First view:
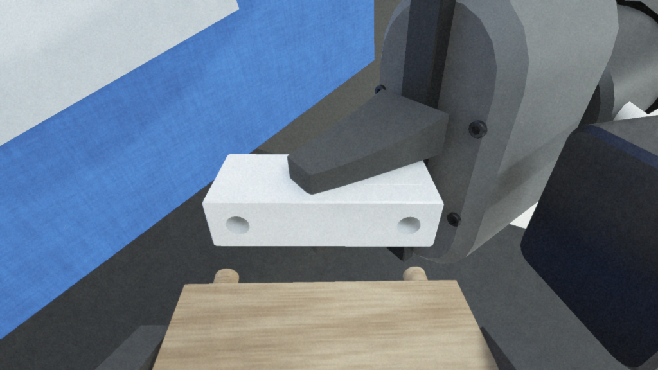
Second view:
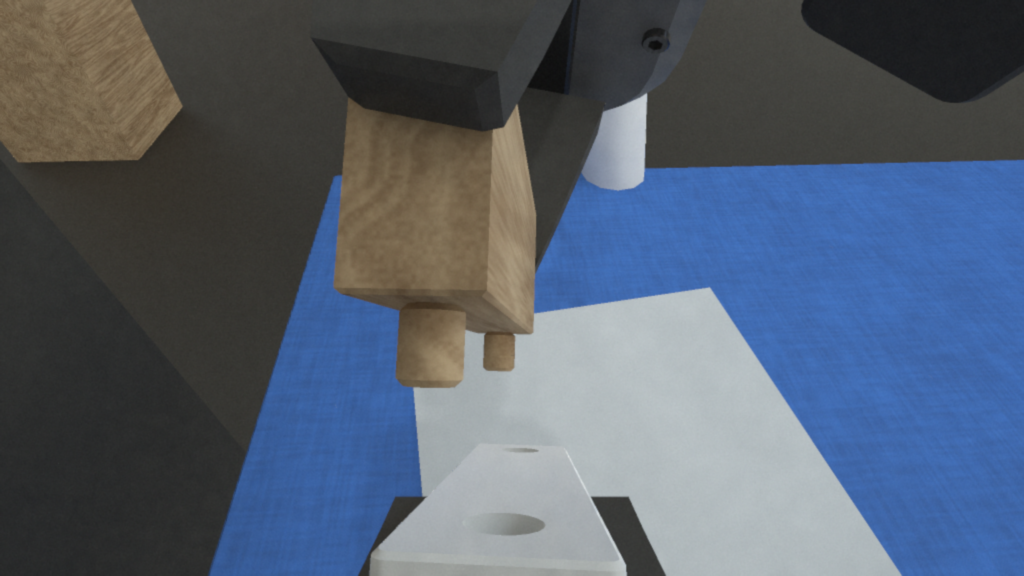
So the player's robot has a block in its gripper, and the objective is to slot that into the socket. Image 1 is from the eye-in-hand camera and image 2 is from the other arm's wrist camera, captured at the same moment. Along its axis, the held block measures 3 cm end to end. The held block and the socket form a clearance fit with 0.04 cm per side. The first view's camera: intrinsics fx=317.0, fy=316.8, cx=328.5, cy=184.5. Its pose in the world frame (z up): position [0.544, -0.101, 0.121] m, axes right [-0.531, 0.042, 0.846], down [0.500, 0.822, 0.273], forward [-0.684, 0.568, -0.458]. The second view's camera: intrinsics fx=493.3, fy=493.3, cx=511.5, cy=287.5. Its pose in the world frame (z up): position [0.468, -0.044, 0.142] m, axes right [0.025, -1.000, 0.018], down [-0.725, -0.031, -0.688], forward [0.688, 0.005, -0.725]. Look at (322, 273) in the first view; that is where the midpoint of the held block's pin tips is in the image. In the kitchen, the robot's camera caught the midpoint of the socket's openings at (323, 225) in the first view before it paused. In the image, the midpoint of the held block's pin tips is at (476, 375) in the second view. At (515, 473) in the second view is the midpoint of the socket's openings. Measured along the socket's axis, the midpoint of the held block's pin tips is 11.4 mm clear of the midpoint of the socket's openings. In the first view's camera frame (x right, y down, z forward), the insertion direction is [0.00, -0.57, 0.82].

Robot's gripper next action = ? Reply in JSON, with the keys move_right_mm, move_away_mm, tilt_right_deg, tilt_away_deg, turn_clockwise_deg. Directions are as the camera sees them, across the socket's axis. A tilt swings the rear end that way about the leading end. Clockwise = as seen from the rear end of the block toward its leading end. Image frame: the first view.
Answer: {"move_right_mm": -0.1, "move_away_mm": -5.2, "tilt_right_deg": -4, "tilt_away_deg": 0, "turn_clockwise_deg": -3}

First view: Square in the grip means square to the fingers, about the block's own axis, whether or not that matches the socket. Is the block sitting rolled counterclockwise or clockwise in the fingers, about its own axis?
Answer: clockwise
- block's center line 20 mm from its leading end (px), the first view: (327, 356)
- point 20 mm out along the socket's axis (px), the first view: (321, 289)
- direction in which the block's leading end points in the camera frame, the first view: [-0.06, -0.57, 0.82]
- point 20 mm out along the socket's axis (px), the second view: (519, 309)
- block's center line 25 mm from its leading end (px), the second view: (483, 184)
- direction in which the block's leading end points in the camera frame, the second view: [-0.03, 0.99, -0.14]
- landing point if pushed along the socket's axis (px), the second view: (472, 471)
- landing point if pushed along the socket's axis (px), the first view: (323, 240)
